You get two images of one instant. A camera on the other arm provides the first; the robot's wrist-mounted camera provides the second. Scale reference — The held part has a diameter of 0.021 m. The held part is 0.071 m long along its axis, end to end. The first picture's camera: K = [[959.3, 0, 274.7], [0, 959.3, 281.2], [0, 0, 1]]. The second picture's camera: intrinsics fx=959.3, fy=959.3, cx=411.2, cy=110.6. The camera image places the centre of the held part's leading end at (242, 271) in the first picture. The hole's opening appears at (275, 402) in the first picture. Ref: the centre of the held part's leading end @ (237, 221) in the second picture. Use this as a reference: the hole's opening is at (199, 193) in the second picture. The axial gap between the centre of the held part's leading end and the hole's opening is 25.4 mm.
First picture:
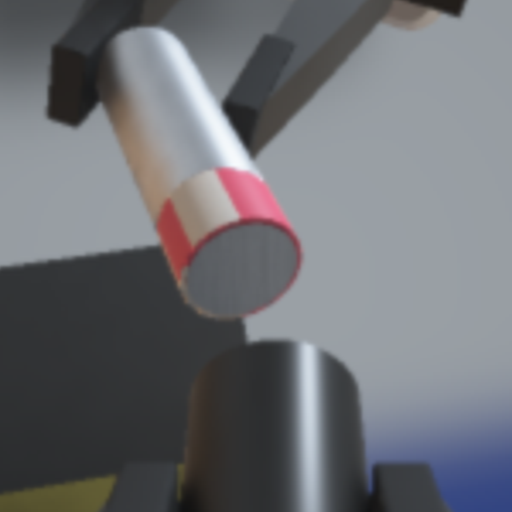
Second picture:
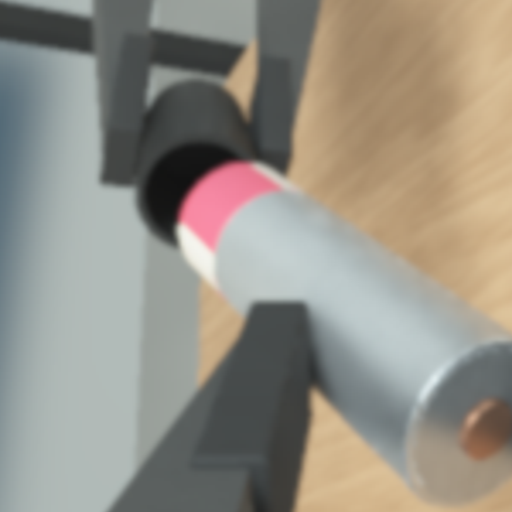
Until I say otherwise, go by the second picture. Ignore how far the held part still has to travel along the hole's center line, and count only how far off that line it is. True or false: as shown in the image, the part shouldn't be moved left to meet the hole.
False
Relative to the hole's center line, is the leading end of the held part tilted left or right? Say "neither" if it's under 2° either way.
left
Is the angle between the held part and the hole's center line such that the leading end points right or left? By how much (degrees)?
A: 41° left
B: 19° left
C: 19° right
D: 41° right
B
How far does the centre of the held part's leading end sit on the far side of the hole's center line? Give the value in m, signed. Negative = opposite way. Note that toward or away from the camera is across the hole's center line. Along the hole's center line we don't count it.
-0.0029
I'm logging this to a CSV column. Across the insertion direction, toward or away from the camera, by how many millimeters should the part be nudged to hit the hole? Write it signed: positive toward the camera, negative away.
-2.9
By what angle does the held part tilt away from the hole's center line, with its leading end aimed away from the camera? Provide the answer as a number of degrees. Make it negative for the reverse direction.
-3
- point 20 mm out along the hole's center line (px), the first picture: (275, 313)
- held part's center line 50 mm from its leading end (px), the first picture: (165, 118)
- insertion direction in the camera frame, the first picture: [0.00, 0.62, -0.78]
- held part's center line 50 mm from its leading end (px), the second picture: (390, 348)
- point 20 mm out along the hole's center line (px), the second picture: (202, 230)
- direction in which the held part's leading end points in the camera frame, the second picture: [-0.54, -0.24, 0.81]
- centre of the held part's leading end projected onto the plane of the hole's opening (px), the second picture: (230, 175)
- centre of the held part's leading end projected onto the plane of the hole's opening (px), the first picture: (238, 381)
